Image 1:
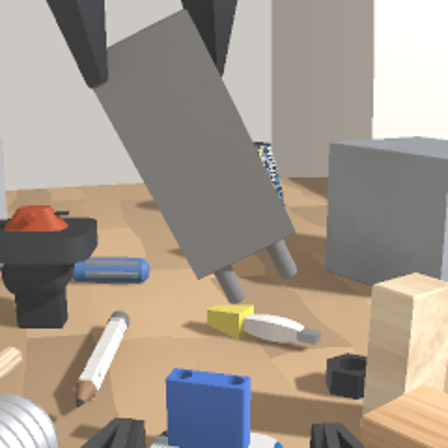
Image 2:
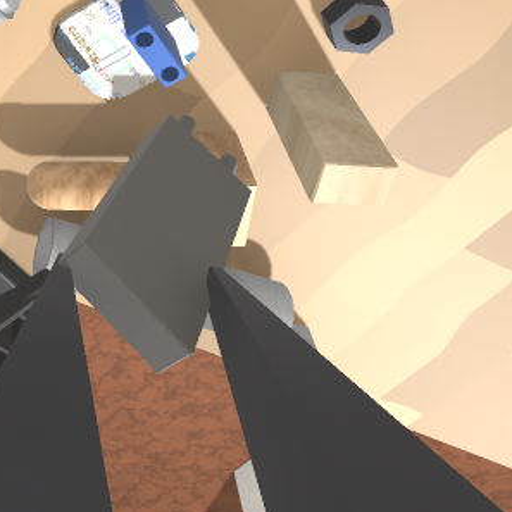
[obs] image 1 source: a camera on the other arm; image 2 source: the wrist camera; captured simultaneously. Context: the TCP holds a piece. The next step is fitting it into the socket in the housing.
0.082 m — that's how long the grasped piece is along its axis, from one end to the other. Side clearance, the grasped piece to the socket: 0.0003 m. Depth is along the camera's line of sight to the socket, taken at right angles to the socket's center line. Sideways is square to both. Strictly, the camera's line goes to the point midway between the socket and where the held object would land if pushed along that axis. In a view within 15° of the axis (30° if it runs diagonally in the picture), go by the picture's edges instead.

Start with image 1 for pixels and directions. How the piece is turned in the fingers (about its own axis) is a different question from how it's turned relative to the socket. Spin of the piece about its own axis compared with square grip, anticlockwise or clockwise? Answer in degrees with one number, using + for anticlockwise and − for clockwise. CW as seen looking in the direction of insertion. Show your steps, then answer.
Across its tip, its midline runs from x=230, y=303 to x=297, y=270
Square in the fingers, that would run from x=237, y=309 to x=288, y=265
So it's rolled about 32° clockwise
Answer: -32
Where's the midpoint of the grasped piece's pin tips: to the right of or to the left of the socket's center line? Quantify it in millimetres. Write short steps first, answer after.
Tip at x=263, y=287, socket at x=208, y=377
Gap along the axis ≈ 30.4 mm
Pushed straight in, it lands at x=261, y=379
Its miss has a component of 53.7 px to the right
Scale that way ≈ 3.19 px/mm
Offset = 53.7 / 3.19 = 16.8 mm
Answer: right, 16.8 mm
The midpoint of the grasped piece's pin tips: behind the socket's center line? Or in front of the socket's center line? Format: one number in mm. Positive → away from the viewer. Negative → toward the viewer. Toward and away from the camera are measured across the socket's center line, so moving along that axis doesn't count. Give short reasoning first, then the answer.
Image 1: tip at x=263, y=287, socket at x=208, y=377
Image 2: tip at x=207, y=142, socket at x=157, y=57
Let g be the gap along the axis, d the offset away from image 1's camera, and s the offset to the right in image 1
s ≈ 16.8 mm
In image 1 it looks 26.6 mm out along the axis: 0.9 g + 0.43 d - 0.02 s = 26.6
In image 2 it looks 7.8 mm across the axis (right is positive): 0.85 d + 0.53 s = 7.8
Solving: g = 30.5 mm, d = -1.3 mm
Answer: -1.3
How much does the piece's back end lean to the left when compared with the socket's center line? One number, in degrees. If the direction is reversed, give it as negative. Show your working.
Tip at x=263, y=287
50 mm back along its center line: x=187, y=139
If it were straight, that would be at x=265, y=117
The difference has a component of 77.7 px to the left
At about 3.61 px/mm, that's 77.7 / 3.61 = 21.5 mm
Its back end leans asin(21.5 / 50) = 25° that way, so its tip points to the right
Answer: 25
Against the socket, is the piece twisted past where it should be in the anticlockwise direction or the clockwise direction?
anticlockwise
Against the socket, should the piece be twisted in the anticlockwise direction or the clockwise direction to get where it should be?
clockwise
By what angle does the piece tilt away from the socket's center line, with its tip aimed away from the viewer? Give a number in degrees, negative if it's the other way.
10
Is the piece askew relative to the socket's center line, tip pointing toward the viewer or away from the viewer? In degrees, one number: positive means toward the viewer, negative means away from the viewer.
-10
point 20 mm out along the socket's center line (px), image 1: x=207, y=318
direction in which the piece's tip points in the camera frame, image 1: [0.44, 0.81, 0.39]
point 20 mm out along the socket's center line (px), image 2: x=166, y=91
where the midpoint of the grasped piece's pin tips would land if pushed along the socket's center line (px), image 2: x=189, y=86
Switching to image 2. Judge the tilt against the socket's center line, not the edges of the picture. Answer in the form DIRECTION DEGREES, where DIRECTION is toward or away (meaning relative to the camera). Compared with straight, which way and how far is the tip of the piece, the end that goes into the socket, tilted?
away 18
